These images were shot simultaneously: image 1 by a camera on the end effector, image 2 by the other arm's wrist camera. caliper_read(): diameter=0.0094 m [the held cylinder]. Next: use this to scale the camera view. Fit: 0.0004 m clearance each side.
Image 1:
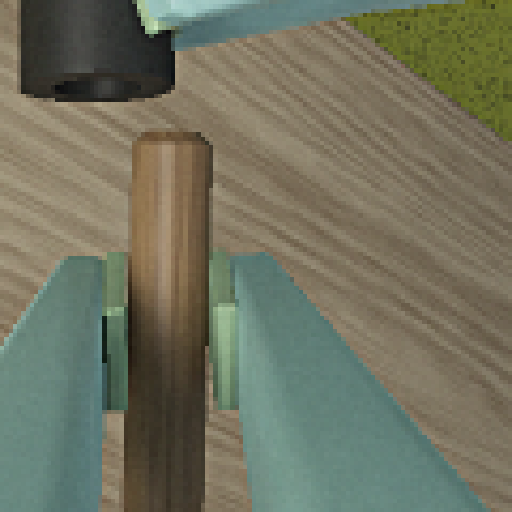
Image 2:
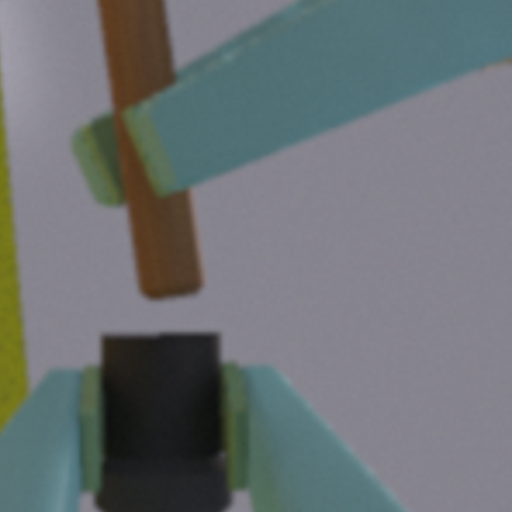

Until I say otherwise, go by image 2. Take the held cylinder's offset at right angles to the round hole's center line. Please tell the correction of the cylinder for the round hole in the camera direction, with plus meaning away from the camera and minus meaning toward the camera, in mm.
+9 mm
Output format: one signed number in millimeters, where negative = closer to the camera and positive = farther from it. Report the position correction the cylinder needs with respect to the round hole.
9
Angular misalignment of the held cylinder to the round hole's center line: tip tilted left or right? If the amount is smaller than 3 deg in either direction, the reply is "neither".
right
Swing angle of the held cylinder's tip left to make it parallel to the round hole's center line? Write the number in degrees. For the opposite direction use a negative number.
+7
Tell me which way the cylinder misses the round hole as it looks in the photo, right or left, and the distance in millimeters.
Right, 2 millimeters
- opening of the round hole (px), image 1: [97, 88]
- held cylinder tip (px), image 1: [173, 132]
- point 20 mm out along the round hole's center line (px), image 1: [99, 262]
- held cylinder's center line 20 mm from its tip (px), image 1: [168, 305]
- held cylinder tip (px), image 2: [173, 298]
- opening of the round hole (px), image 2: [160, 333]
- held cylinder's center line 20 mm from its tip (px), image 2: [153, 155]
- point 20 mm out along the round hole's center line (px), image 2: [157, 197]
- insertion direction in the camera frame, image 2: [0.02, 1.00, -0.01]
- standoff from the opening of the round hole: 5 mm
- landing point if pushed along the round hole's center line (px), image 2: [174, 332]
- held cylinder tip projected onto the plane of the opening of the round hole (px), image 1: [172, 91]
